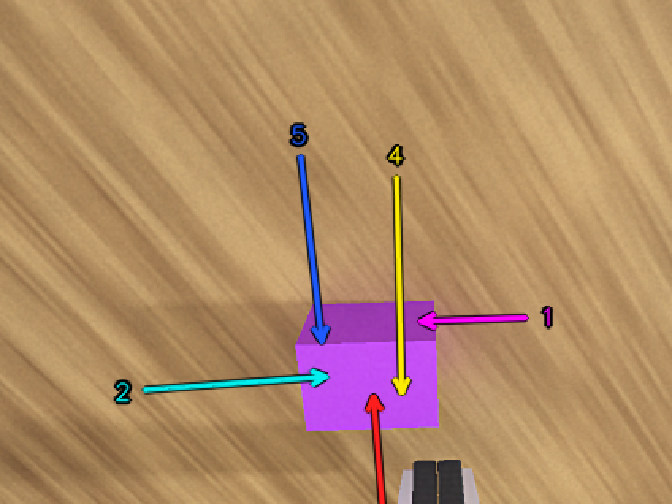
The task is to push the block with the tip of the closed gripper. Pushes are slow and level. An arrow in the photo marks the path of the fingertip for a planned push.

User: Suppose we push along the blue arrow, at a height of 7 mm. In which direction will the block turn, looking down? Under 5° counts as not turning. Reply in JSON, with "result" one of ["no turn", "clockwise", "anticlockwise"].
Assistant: {"result": "anticlockwise"}
